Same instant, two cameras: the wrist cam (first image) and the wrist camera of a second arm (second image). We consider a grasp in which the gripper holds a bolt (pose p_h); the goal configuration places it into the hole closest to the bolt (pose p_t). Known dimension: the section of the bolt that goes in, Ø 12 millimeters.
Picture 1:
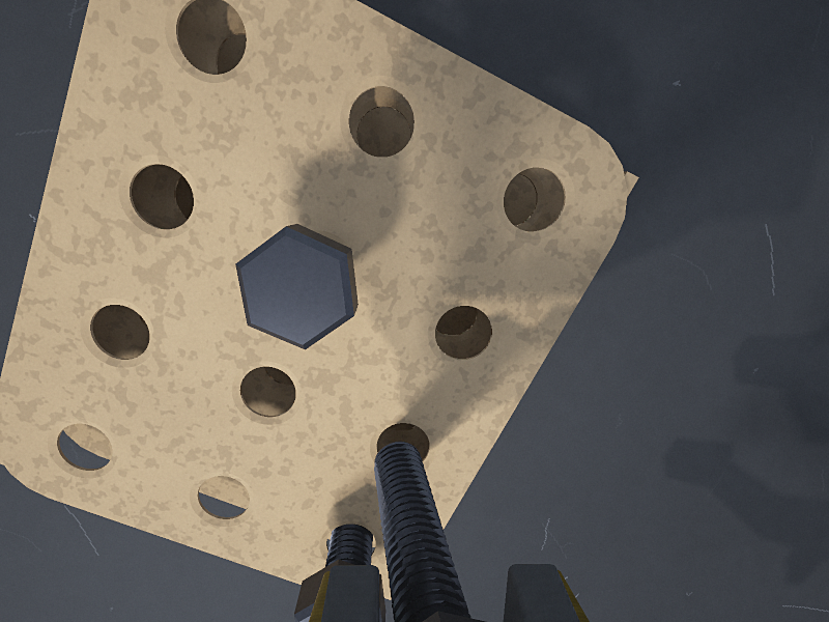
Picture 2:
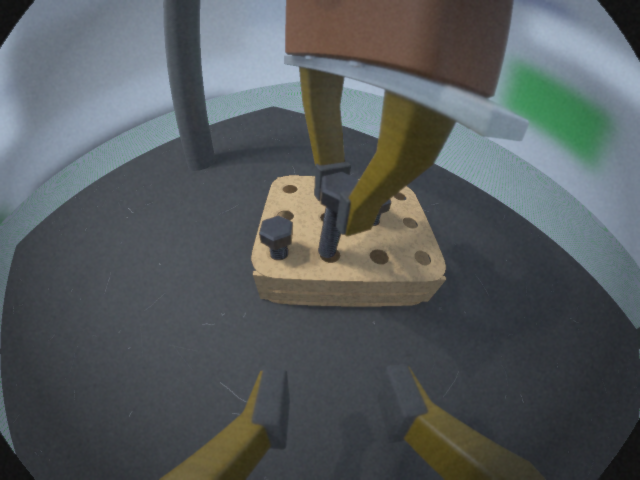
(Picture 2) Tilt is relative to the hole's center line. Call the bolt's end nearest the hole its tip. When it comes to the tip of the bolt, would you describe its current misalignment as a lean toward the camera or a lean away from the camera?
Away
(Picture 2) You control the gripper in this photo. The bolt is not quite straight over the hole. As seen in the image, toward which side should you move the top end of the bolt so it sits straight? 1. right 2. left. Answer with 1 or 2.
2
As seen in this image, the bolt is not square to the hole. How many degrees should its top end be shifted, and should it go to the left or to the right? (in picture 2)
4 degrees, to the left
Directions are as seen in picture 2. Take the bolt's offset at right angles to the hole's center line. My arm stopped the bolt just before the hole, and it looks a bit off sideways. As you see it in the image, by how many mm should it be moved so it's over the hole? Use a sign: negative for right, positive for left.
-2.4 mm
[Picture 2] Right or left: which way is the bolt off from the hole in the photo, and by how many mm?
Left, 2.4 mm
